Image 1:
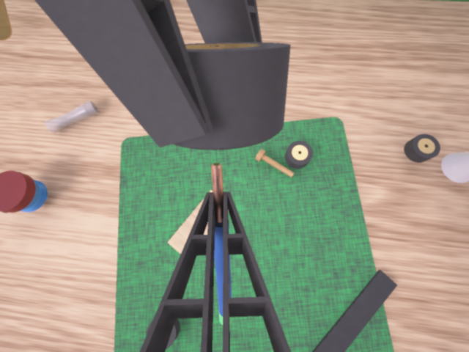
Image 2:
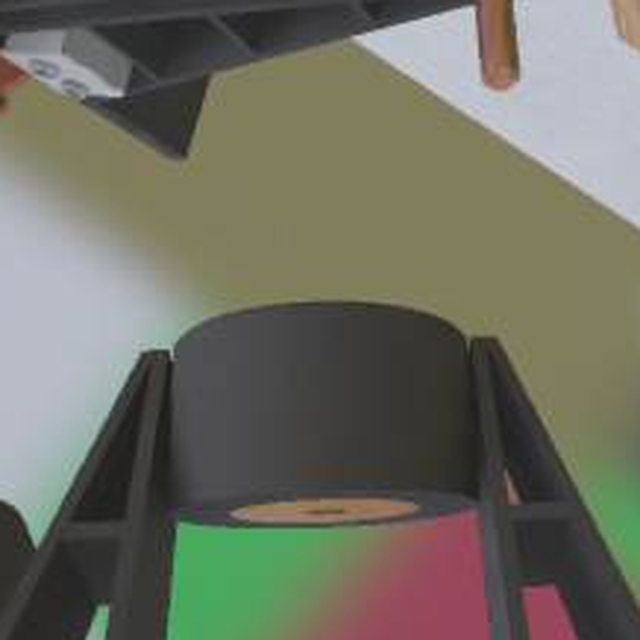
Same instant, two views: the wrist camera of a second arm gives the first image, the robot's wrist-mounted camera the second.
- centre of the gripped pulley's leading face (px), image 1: [219, 125]
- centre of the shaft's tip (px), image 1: [216, 164]
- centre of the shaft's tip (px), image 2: [501, 84]
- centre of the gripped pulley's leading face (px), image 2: [321, 345]
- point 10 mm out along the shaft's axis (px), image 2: [508, 157]
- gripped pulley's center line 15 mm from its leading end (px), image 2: [324, 463]
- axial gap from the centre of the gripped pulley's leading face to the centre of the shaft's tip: 27.9 mm
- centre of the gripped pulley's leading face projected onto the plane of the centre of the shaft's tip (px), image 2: [317, 149]
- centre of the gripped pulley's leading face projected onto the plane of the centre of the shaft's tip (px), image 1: [223, 201]
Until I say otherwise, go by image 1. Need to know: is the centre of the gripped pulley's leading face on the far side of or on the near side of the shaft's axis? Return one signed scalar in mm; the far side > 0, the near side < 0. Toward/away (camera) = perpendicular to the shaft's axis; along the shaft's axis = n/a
-28.2
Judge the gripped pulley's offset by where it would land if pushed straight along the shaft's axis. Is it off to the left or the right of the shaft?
right
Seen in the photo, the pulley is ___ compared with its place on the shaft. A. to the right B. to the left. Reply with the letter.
A
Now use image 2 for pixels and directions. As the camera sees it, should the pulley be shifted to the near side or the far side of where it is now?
the near side
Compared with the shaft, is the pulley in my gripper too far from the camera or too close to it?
It's too far from the camera.
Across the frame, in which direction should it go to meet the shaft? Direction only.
right
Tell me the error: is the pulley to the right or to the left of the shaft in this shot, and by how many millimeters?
To the left, 24.4 millimeters
